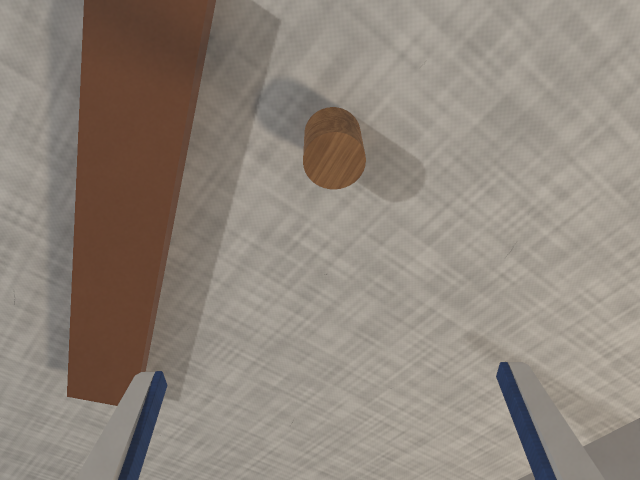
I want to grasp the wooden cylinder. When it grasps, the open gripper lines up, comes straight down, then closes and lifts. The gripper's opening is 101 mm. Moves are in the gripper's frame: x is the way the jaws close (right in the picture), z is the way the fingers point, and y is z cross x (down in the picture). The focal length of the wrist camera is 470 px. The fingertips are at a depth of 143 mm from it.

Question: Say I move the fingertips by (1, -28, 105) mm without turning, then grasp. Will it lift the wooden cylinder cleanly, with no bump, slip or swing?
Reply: Yes.

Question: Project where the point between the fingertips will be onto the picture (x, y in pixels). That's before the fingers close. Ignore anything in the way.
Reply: (326, 145)

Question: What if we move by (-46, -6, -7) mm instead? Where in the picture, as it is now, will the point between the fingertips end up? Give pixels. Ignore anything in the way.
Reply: (171, 384)

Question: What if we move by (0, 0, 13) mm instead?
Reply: (329, 341)
